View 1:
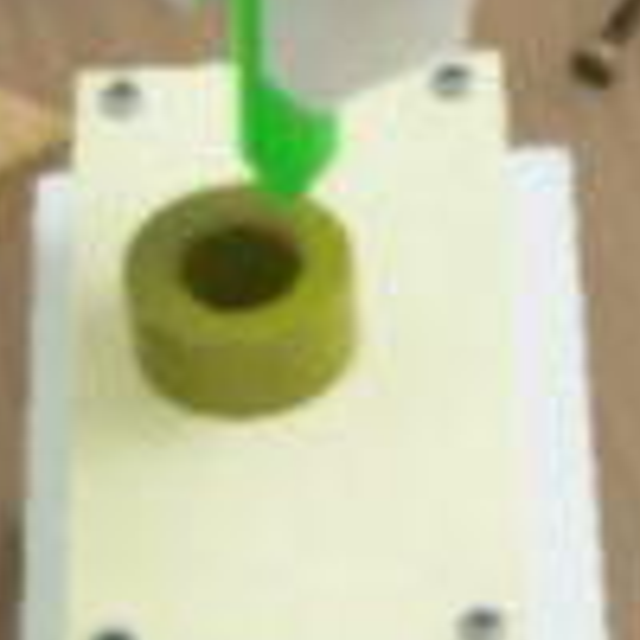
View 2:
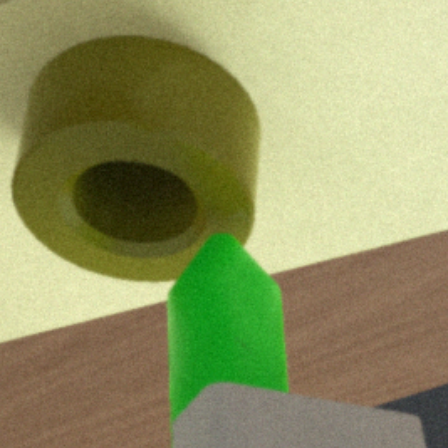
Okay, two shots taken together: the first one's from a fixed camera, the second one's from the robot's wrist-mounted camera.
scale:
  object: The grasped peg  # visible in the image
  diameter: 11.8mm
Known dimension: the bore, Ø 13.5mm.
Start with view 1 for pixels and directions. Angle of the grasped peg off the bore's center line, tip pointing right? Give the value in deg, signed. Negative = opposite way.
-5.9
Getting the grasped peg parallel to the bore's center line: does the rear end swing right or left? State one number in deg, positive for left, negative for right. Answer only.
+5.9
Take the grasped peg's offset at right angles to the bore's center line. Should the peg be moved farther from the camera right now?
No
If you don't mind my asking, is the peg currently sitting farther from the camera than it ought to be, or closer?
farther
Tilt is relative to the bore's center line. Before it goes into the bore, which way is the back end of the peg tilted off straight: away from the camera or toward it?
The back end is tilted 3.9° away from the camera.
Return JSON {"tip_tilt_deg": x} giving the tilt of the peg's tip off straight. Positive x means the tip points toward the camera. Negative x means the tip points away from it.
{"tip_tilt_deg": 3.9}
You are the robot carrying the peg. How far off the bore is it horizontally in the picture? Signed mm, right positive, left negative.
+6.3 mm
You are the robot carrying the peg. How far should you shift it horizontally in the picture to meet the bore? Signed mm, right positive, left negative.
-6.3 mm
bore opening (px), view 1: (237, 261)
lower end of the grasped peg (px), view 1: (287, 195)
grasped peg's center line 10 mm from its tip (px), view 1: (288, 125)
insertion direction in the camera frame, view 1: [0.00, 0.62, 0.79]
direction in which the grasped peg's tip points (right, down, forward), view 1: [-0.09, 0.68, 0.73]
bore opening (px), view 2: (133, 212)
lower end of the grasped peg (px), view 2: (221, 241)
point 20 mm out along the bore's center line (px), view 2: (111, 373)
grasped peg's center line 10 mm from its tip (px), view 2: (225, 322)
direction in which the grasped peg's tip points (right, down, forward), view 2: [-0.06, -0.91, 0.41]
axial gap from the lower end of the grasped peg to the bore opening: 0.0020 m
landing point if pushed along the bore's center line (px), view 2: (222, 226)
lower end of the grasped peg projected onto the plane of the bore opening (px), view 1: (288, 208)
